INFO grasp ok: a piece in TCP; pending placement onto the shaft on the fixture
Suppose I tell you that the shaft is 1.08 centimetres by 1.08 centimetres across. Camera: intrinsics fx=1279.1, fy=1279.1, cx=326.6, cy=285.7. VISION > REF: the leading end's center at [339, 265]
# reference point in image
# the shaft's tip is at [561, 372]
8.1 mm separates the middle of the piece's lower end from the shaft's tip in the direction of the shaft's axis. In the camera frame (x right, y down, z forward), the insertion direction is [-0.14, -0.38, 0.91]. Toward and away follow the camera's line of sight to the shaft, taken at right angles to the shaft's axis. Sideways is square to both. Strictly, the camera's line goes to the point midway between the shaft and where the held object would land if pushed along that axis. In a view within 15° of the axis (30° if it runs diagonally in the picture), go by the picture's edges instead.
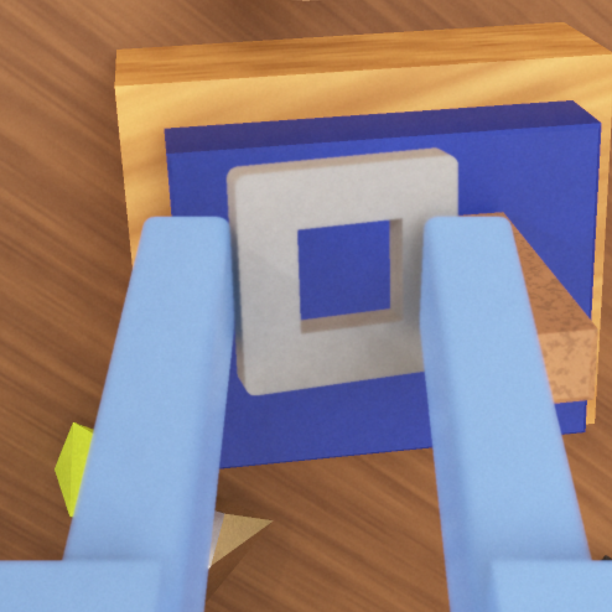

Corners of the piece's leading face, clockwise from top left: [225, 167], [443, 146], [443, 353], [237, 382]
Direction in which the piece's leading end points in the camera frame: [-0.29, -0.30, 0.91]
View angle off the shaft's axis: 32°
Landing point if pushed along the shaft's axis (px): [330, 241]
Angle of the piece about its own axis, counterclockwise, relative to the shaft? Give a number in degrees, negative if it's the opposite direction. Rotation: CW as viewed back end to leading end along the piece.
-1
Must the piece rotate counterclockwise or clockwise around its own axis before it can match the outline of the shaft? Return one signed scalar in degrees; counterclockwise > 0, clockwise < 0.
1
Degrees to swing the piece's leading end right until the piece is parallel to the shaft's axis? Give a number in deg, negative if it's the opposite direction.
10
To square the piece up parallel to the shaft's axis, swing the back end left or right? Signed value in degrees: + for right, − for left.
-10
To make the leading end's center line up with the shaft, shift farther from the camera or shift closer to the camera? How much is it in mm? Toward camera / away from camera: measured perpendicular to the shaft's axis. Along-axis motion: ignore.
Farther, 33 mm
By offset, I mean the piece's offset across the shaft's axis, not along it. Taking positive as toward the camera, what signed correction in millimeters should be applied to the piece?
-33 mm
